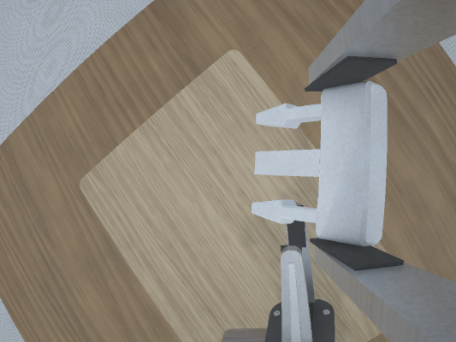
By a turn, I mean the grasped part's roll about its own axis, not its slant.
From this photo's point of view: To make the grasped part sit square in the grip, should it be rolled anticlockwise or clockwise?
anticlockwise
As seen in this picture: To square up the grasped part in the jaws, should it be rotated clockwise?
no
